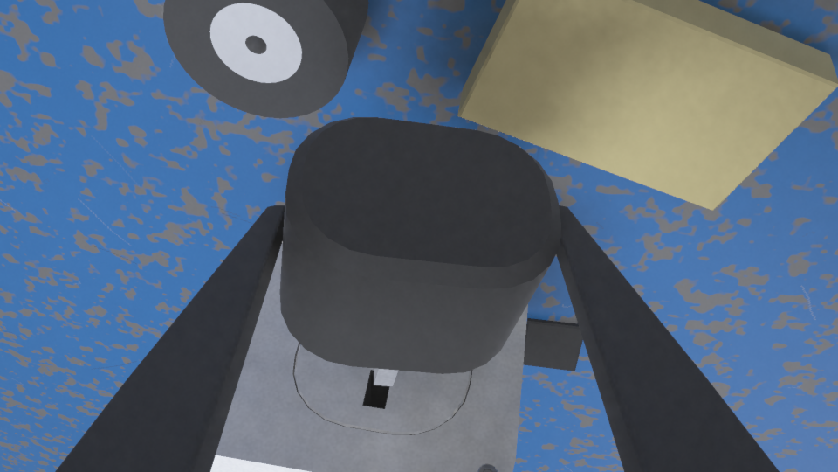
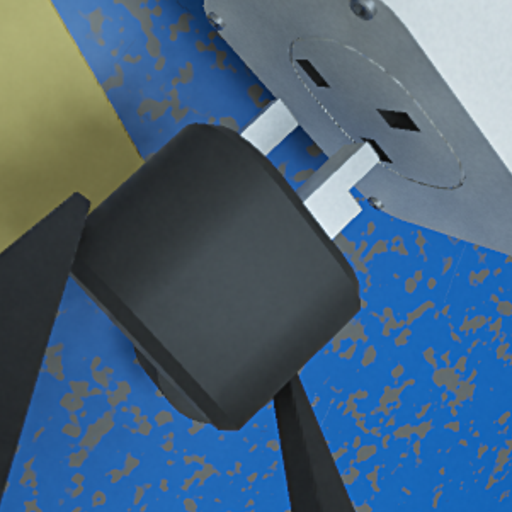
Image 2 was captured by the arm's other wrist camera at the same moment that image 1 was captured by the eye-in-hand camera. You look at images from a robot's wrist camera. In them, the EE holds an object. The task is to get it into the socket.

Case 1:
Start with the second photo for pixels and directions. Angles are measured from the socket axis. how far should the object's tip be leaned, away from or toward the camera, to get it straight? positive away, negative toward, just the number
-7°
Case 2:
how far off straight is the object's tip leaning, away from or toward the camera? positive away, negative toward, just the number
+7°
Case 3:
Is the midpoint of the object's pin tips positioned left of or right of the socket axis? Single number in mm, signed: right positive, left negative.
-0.2
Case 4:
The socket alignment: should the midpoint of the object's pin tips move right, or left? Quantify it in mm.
0.2 mm right
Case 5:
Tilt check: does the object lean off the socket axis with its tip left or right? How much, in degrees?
6 degrees right
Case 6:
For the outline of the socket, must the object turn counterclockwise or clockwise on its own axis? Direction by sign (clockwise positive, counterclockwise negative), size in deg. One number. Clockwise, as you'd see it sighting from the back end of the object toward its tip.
9
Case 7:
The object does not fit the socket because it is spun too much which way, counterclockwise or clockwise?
counterclockwise
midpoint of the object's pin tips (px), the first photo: (384, 337)
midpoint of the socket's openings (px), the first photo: (384, 360)
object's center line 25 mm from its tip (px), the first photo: (402, 277)
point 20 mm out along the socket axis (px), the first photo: (384, 309)
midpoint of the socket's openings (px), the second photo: (373, 117)
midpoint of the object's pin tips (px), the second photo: (342, 152)
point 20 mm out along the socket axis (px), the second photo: (304, 198)
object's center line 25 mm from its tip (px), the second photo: (247, 242)
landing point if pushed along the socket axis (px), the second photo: (372, 116)
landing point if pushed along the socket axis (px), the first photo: (384, 358)
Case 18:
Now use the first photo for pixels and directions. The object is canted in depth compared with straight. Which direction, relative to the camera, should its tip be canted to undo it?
Toward the camera
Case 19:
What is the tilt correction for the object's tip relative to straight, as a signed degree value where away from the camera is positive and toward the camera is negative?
-5°
